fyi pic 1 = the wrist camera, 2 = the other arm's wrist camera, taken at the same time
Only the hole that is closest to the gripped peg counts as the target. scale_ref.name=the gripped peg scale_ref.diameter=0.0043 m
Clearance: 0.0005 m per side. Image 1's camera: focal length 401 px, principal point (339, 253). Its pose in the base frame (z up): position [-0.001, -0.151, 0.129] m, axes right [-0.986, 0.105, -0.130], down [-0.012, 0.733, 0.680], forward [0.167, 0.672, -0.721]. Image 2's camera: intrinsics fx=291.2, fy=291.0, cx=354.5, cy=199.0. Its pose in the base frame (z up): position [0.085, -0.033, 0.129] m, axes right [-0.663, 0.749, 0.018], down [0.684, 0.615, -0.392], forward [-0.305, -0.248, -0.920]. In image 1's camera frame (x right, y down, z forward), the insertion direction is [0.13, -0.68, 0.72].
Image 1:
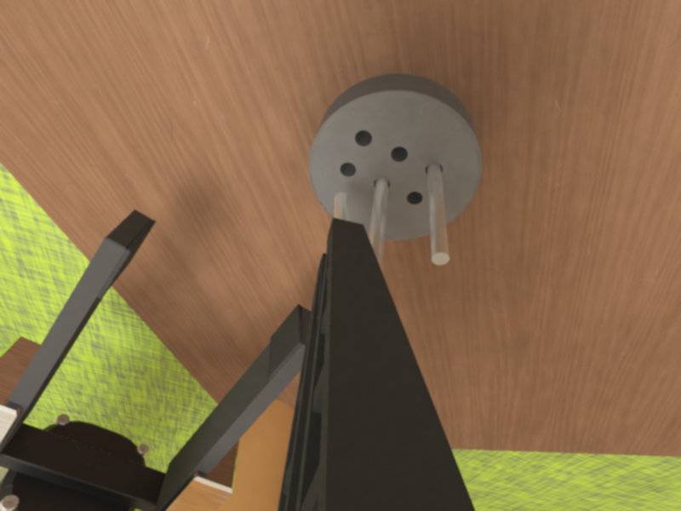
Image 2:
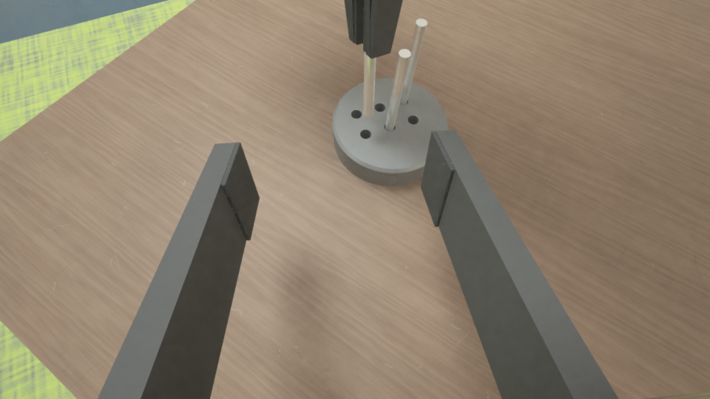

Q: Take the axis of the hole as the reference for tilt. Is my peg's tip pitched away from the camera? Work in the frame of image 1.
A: Yes.

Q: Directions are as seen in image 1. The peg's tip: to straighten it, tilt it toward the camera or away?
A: Toward, by 12°.

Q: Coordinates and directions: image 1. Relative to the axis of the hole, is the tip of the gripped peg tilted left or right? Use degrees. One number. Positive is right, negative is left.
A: -5

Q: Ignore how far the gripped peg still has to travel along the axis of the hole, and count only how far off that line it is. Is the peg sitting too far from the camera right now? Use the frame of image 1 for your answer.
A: Yes

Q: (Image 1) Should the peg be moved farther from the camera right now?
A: No

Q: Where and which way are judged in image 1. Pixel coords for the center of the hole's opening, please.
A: (348, 169)

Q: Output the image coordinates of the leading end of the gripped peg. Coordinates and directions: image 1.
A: (341, 198)

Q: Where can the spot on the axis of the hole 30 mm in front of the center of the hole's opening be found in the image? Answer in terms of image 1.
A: (335, 227)

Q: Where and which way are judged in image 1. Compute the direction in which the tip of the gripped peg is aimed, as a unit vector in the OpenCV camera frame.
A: [0.00, -0.54, 0.84]

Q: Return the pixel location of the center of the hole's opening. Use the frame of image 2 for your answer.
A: (365, 134)

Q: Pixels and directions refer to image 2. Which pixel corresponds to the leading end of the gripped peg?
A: (368, 113)

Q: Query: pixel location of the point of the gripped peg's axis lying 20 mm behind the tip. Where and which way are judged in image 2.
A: (369, 68)

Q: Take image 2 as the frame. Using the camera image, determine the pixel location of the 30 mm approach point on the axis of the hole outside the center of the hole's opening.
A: (369, 86)

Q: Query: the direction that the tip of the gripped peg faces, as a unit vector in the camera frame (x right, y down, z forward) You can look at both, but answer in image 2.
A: [0.01, 0.58, 0.81]

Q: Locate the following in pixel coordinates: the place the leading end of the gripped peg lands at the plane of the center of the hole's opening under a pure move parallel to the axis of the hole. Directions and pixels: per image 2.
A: (366, 135)

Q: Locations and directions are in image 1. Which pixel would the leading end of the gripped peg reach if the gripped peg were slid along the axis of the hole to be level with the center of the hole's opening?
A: (347, 171)

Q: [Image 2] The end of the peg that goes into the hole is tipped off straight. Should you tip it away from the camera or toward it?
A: away

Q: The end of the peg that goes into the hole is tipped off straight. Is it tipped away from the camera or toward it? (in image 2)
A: toward
